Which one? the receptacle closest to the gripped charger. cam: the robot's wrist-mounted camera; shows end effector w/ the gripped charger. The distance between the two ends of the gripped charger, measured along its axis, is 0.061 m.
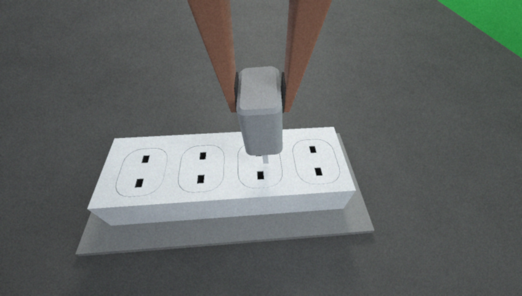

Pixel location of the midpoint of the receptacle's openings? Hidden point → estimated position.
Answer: (259, 163)
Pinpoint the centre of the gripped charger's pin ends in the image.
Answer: (265, 148)
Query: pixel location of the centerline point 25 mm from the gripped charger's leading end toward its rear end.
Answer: (263, 127)
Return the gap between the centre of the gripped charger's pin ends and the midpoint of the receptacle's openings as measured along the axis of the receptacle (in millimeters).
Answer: 14.5
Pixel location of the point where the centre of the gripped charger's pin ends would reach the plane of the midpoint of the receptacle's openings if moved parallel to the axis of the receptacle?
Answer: (265, 159)
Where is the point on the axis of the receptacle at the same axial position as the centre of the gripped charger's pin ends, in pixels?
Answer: (259, 153)
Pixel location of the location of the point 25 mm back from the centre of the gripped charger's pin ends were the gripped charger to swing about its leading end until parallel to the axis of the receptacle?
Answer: (266, 127)
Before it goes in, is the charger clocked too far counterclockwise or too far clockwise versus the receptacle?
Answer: clockwise
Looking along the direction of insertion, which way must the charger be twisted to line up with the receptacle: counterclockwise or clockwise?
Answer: counterclockwise
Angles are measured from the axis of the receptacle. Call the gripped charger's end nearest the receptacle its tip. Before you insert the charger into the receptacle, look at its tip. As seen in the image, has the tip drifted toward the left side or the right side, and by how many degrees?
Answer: The right side, 5 degrees
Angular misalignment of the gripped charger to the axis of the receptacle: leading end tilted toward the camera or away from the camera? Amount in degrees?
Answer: 0°
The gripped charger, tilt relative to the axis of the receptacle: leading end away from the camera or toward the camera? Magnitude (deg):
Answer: 0°
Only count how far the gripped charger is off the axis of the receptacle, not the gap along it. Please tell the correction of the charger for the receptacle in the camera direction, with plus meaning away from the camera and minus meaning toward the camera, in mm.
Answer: -4.4 mm
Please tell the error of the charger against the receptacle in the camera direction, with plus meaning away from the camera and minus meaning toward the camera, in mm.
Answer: +4.4 mm
